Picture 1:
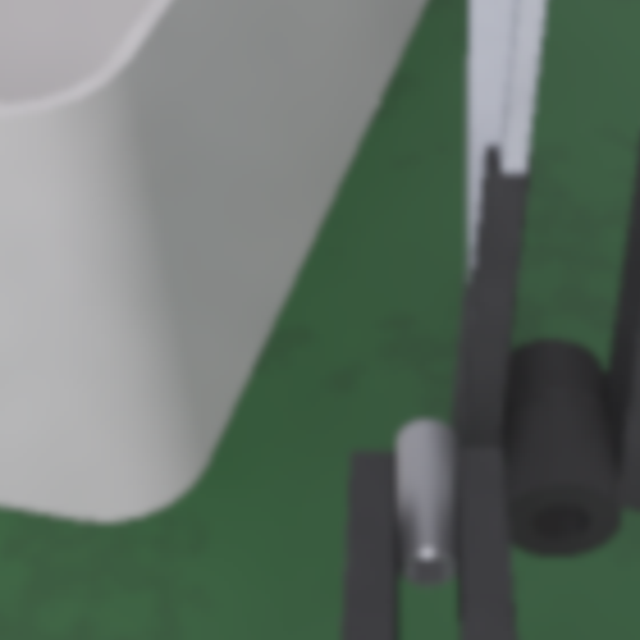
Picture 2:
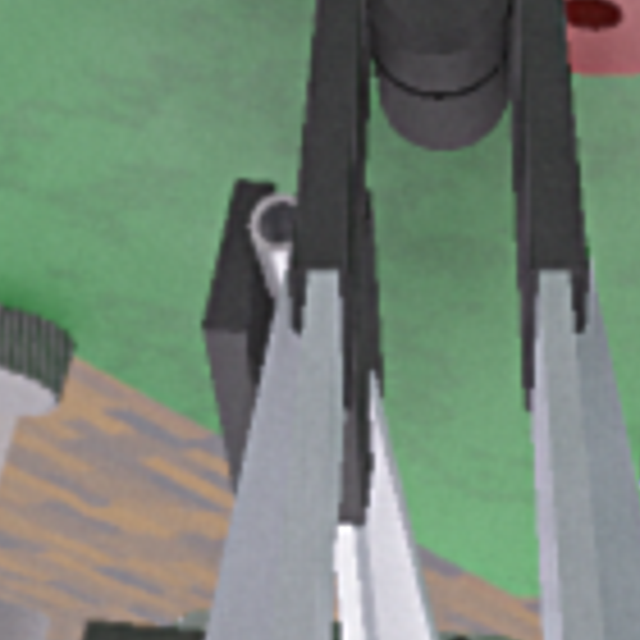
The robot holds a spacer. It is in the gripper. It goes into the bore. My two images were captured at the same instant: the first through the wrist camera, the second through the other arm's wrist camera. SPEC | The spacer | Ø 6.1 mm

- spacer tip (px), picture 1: [426, 438]
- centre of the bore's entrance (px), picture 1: [561, 522]
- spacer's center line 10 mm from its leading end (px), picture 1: [427, 513]
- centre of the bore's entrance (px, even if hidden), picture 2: [444, 87]
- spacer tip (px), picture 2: [279, 223]
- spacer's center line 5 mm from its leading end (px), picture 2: [284, 240]
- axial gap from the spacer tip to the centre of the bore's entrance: 0.1 mm
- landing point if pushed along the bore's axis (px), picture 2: [279, 222]
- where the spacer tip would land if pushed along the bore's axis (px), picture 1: [426, 437]
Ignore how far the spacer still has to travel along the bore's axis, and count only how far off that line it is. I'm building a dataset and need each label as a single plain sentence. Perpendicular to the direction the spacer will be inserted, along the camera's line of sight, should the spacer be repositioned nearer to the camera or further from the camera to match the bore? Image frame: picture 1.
It should be repositioned further from the camera.
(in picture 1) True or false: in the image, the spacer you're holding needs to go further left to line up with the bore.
False
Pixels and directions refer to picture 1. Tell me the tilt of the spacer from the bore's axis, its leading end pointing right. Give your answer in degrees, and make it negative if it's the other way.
0
